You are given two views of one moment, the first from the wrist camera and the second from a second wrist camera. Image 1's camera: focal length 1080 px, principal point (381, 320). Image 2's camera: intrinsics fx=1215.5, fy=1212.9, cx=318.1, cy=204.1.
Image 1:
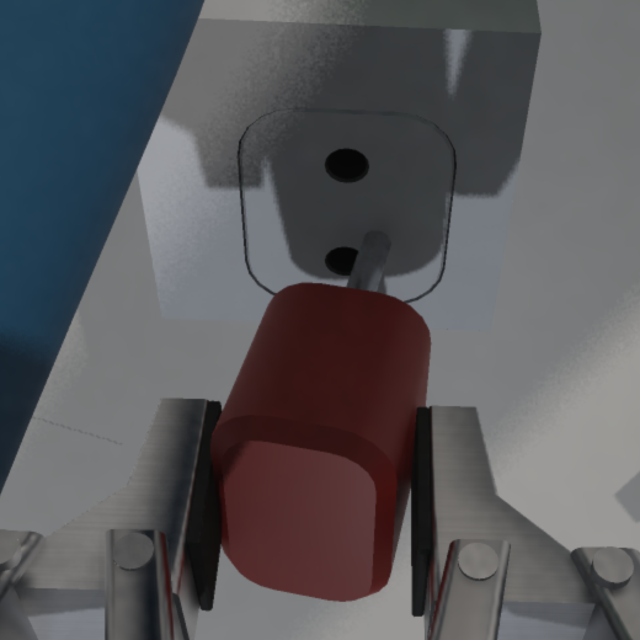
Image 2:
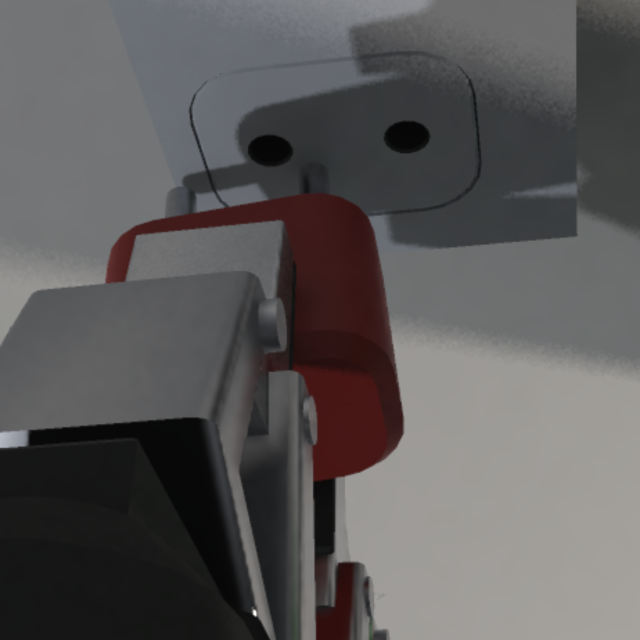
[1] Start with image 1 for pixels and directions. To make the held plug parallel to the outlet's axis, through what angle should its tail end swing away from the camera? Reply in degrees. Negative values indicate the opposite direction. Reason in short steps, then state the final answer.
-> If it were straight, the held plug would be seen about 46° from end-on
It's seen about 41° from end-on
Its tail end leans 46 - 41 = 5° nearer to the camera, so its tip points further from the camera
Final answer: 5
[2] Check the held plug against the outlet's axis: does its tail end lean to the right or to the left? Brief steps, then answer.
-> Tip at (375, 288)
30 mm back along its center line: (331, 427)
If it were straight, that would be at (371, 445)
The difference has a component of 40.5 px to the left
At about 7.31 px/mm, that's 40.5 / 7.31 = 5.5 mm
Its tail end leans asin(5.5 / 30) = 11° that way, so its tip points to the right
Final answer: Left
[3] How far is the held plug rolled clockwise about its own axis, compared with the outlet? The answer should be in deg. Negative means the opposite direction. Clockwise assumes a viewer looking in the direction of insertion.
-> -1
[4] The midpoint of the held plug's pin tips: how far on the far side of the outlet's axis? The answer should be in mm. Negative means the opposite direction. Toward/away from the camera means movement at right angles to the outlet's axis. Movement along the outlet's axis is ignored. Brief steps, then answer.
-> Image 1: tip at (375, 288), outlet at (346, 215)
Image 2: tip at (247, 185), outlet at (338, 144)
Let g be the gap along the axis, d the offset away from image 1's camera, and s the offset to the right in image 1
s ≈ 5.0 mm
In image 1 it looks 11.0 mm out along the axis: 0.67 g + 0.74 d - 0.02 s = 11.0
In image 2 it looks -12.7 mm across the axis (right is positive): -0.99 d + 0.15 s = -12.7
Solving: g = 1.6 mm, d = 13.6 mm
Final answer: 13.6
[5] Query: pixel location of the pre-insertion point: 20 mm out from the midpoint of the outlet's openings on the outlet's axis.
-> (340, 315)
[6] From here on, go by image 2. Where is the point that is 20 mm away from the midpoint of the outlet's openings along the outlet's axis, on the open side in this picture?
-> (336, 255)
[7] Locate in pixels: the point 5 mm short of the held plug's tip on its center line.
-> (247, 206)
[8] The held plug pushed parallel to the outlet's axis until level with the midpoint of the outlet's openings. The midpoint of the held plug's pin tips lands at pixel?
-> (247, 177)
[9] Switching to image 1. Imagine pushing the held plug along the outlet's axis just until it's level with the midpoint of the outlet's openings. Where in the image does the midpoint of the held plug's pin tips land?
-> (376, 281)
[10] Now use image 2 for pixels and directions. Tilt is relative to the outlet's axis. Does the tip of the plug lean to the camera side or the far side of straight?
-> It leans to the far side, by 12°.
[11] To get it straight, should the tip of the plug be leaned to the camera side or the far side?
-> Lean it 12° to the camera side.
